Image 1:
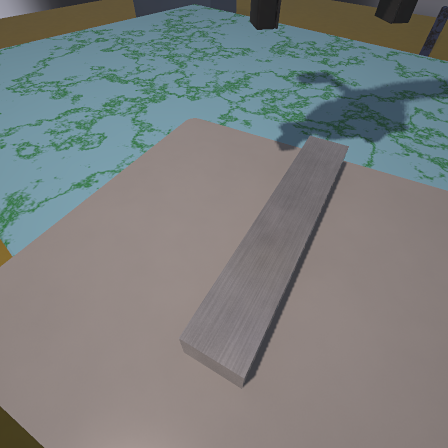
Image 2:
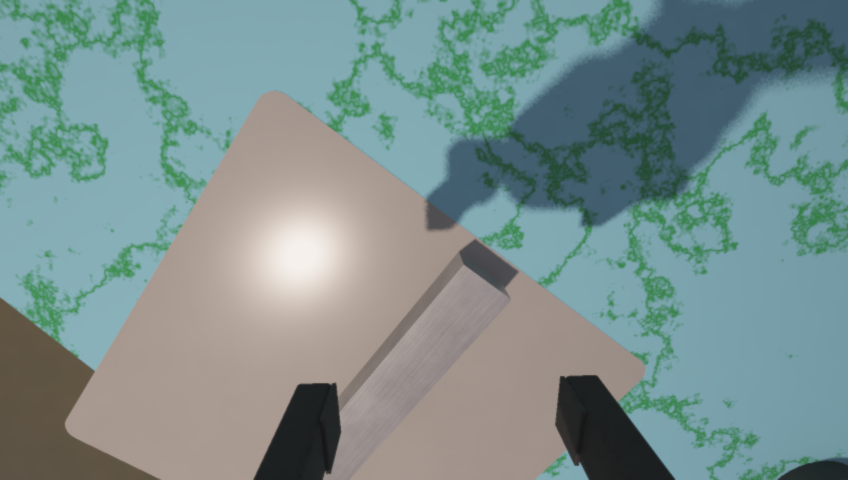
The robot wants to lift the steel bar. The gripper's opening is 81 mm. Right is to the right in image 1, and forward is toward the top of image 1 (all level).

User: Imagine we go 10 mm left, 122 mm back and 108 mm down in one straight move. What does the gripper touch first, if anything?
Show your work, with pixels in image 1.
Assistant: Path of the gripper's tip: (328, 22) to (313, 252)
Height above the table: 128 mm to 19 mm
After 153 mm, a finger hits the steel bar at (241, 258).
Answer: The steel bar
